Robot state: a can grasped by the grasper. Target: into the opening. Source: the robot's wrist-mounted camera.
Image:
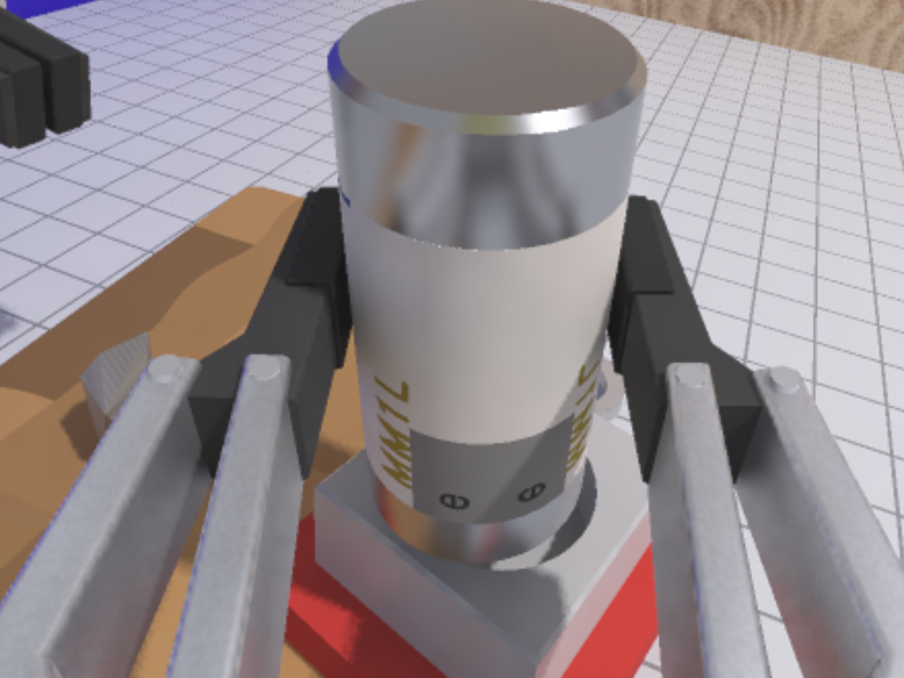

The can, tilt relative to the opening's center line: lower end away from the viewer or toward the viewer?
Away
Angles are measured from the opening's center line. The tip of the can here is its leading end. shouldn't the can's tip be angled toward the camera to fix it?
yes
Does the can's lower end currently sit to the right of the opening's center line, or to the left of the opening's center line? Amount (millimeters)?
5.6 mm left
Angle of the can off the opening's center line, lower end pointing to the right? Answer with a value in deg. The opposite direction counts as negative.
4
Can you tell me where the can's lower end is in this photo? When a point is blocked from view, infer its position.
(476, 466)
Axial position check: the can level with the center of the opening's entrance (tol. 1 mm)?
No
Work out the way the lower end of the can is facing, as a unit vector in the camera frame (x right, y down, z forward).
[-0.05, 0.82, 0.57]
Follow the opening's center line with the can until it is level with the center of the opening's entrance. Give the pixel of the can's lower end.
(472, 498)
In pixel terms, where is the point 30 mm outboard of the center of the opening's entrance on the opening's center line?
(509, 394)
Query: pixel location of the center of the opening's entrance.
(496, 476)
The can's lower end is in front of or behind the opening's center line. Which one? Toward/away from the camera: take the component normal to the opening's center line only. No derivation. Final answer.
In front
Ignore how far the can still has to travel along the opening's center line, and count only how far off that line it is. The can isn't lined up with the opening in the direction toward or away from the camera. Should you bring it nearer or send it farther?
Farther
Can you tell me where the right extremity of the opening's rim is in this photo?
(596, 492)
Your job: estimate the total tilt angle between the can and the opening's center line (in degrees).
6
